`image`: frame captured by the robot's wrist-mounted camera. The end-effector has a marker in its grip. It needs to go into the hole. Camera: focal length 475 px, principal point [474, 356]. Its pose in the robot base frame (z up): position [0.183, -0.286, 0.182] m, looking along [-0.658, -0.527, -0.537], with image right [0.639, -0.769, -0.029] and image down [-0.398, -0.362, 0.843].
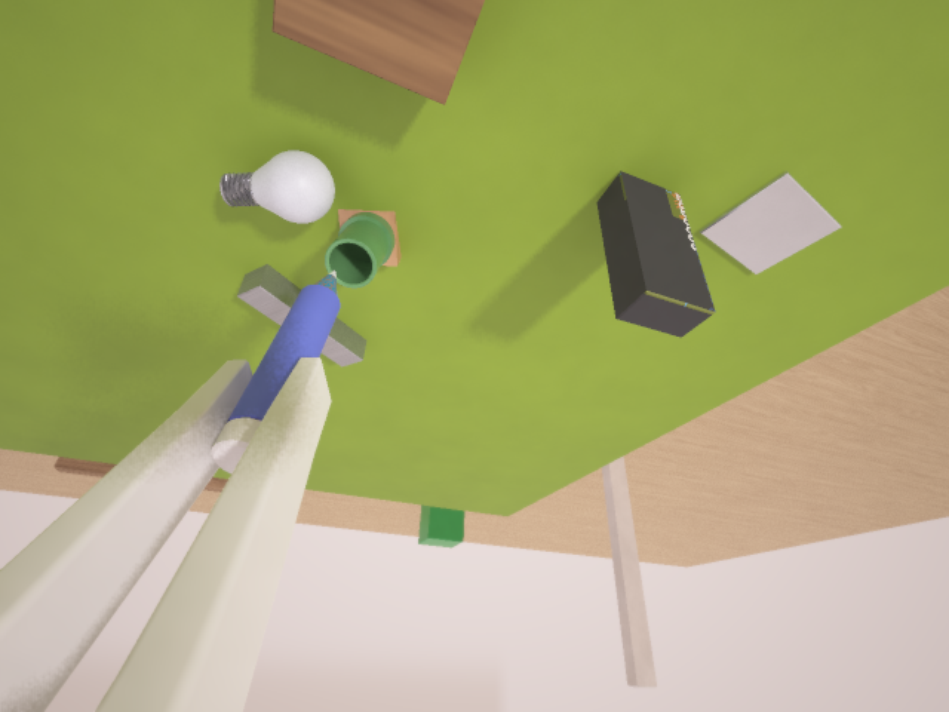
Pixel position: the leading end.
[334, 272]
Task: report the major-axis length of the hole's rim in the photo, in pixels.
45
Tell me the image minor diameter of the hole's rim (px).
39
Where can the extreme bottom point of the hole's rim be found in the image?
[353, 284]
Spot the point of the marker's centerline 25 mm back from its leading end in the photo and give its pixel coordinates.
[315, 309]
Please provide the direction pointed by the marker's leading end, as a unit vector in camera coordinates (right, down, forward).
[0.03, -0.65, 0.76]
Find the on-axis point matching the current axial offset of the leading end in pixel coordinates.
[337, 282]
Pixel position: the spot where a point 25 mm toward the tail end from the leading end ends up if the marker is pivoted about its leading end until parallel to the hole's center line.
[314, 298]
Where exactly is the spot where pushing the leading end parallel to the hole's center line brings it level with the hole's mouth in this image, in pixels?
[347, 254]
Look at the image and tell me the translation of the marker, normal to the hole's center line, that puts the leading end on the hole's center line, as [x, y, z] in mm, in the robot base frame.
[-2.3, -3.0, 1.9]
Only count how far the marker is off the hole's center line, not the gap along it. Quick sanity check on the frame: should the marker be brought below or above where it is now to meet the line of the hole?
Below
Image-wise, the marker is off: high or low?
High
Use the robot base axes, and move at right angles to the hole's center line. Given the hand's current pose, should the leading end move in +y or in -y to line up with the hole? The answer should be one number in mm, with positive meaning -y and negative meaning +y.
3
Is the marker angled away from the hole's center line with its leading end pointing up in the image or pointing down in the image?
up
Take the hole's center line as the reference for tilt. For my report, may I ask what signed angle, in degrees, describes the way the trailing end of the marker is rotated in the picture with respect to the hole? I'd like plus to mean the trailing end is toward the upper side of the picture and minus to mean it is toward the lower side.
-10°
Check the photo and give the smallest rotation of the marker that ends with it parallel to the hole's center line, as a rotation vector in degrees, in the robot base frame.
[-6, 9, 0]
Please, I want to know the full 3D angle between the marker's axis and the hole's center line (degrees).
10
